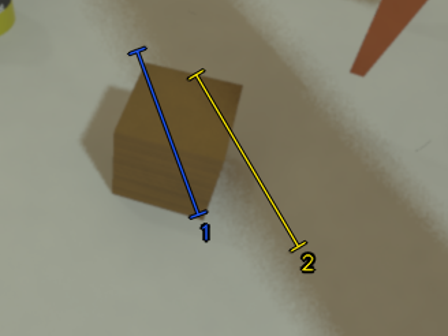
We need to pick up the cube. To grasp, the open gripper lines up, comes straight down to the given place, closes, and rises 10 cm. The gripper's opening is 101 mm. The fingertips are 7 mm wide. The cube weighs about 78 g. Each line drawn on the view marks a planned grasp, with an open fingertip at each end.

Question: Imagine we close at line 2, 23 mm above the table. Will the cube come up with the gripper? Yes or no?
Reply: No
